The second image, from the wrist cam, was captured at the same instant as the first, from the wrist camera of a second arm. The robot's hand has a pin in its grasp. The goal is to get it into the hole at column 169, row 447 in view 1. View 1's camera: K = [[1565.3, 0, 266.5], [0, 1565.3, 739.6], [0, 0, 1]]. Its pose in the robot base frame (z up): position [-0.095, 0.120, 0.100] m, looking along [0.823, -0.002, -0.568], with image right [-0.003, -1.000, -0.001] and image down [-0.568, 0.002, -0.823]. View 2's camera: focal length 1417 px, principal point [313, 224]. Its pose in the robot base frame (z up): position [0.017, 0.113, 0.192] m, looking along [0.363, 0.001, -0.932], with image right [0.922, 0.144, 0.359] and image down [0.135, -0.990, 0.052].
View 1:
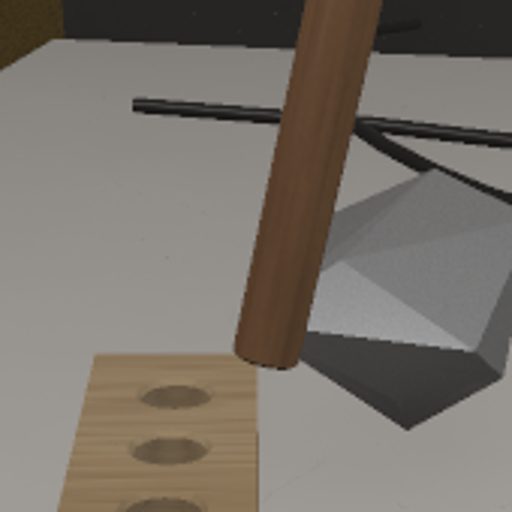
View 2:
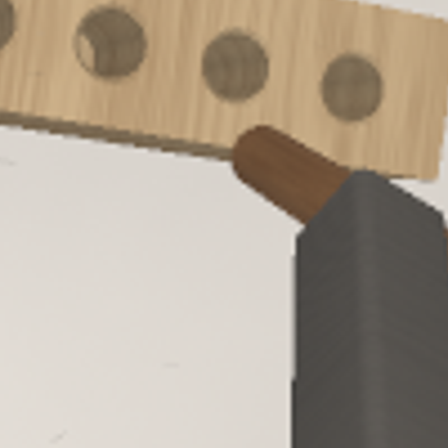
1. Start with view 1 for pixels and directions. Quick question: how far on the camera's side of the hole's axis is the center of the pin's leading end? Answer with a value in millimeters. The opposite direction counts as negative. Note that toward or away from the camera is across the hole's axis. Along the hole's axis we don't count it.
-0.6
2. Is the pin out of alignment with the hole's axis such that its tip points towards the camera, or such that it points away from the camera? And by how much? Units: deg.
towards, 5°
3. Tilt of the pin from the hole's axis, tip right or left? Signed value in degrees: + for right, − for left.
-13
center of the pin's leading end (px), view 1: [265, 359]
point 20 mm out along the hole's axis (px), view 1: [162, 270]
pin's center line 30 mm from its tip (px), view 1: [329, 69]
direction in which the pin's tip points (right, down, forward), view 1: [-0.21, 0.85, 0.48]
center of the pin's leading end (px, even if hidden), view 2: [259, 155]
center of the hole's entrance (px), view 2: [239, 67]
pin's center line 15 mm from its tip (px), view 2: [310, 188]
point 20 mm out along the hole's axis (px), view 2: [296, 57]
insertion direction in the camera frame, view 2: [-0.36, -0.05, 0.93]
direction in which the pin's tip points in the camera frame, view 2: [-0.40, -0.28, 0.88]
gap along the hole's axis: 9.9 mm
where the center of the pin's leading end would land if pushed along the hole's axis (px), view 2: [233, 155]
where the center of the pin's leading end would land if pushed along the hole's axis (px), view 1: [265, 443]
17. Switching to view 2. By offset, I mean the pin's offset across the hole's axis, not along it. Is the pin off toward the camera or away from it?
toward
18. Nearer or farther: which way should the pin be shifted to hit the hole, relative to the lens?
Farther
